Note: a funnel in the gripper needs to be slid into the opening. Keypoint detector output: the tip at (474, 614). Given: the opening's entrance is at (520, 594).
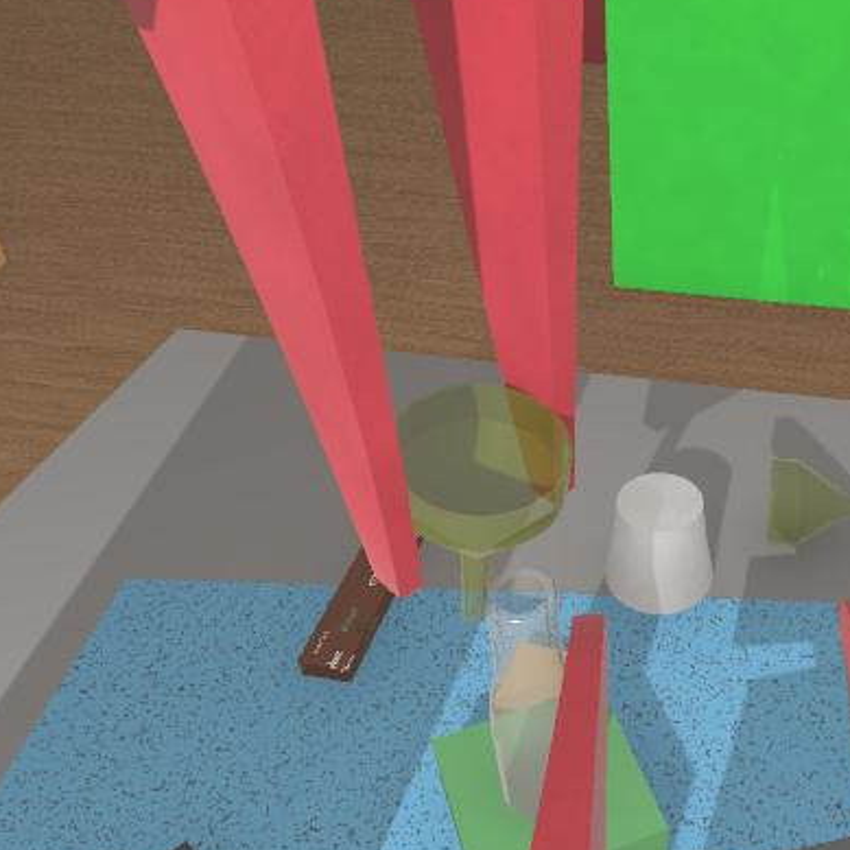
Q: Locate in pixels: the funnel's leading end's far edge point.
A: (473, 605)
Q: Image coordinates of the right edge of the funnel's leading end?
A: (485, 613)
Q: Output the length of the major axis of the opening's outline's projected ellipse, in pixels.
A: 51
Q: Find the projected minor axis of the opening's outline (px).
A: 37
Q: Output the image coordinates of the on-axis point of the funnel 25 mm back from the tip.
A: (476, 551)
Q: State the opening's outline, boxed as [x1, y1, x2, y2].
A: [495, 575, 546, 613]
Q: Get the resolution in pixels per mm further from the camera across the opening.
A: 3.0
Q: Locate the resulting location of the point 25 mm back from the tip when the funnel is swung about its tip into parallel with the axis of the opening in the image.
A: (460, 540)
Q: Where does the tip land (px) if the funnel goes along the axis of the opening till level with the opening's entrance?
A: (475, 621)
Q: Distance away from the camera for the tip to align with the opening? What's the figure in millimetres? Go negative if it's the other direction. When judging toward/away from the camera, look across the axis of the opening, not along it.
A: 6
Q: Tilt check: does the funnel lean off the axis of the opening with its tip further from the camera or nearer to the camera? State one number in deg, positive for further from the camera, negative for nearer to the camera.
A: 9
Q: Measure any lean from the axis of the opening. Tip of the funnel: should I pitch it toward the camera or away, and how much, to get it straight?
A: Toward, 9°
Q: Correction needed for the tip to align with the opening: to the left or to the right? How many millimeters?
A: 12 mm right
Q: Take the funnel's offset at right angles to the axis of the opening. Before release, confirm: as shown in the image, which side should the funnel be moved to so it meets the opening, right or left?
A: Right
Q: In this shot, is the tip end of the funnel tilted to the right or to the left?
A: It's tilted to the left.
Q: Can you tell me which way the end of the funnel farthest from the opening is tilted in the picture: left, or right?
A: Right
